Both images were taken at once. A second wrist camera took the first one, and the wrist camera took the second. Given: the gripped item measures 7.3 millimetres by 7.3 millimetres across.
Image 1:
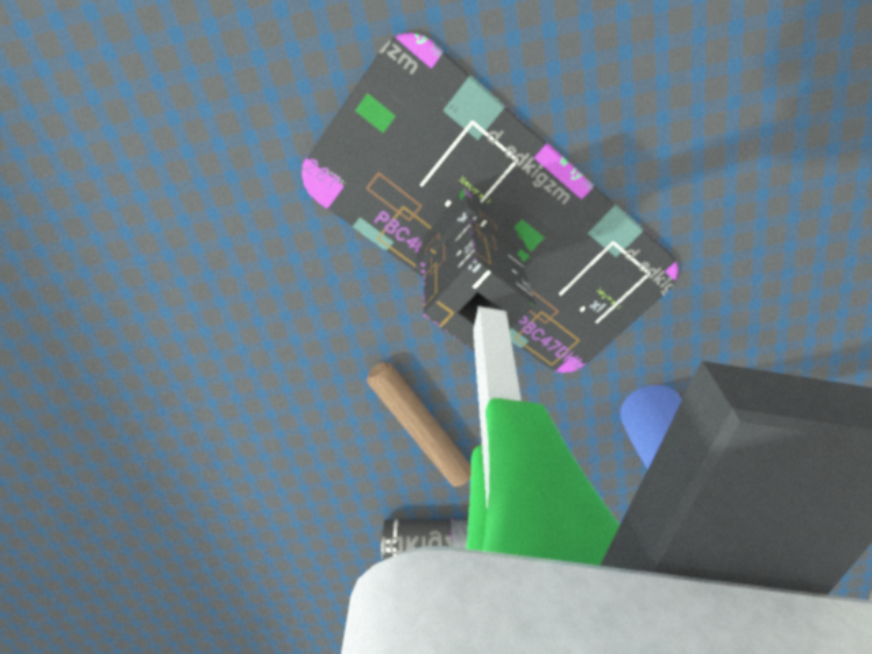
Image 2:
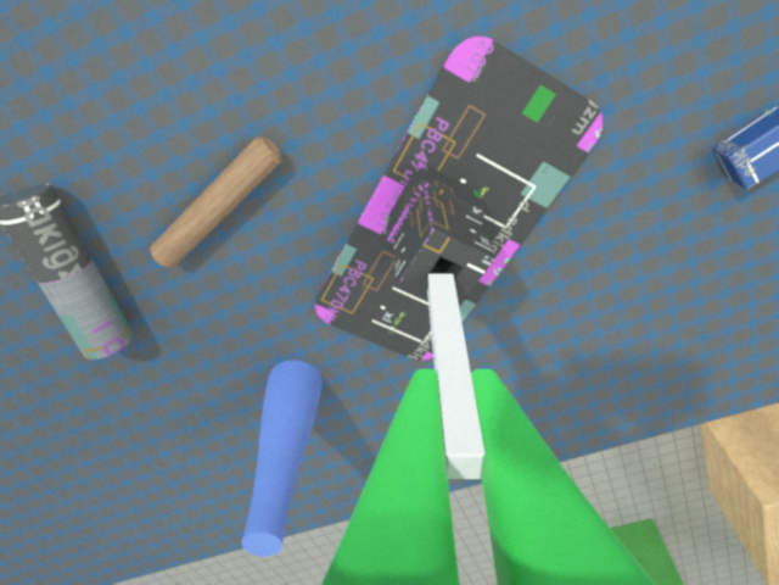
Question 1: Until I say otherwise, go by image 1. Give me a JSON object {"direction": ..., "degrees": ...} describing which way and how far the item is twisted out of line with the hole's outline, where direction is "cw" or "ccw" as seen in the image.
{"direction": "ccw", "degrees": 29}

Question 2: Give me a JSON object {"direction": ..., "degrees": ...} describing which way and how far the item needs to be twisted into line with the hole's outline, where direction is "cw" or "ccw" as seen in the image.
{"direction": "cw", "degrees": 29}
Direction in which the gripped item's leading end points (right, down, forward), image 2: [0.01, -0.52, 0.85]
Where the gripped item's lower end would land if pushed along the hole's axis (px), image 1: (489, 317)
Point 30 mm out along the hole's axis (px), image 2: (456, 331)
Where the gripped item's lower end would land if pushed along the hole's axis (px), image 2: (439, 281)

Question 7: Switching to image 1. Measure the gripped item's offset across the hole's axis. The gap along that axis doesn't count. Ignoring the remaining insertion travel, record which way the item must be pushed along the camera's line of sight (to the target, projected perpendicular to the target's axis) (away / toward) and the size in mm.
Toward, 2.5 mm

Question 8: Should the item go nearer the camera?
Yes
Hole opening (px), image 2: (444, 272)
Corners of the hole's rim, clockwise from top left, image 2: (440, 256), (463, 267), (449, 288), (426, 277)
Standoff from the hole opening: 1.5 mm
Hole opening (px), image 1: (479, 310)

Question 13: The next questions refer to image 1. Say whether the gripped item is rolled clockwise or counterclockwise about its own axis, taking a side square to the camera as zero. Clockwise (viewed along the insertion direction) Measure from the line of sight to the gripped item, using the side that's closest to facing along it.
Clockwise
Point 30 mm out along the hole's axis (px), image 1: (487, 373)
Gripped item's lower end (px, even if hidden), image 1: (489, 319)
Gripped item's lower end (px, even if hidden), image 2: (440, 284)

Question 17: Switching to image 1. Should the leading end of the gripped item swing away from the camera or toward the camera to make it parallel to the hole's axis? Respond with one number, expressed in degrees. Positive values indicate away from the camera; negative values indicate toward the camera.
1
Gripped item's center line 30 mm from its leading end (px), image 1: (497, 386)
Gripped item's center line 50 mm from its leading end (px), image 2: (455, 396)

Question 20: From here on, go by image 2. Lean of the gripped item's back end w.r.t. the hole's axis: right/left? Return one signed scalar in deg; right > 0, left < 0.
-1
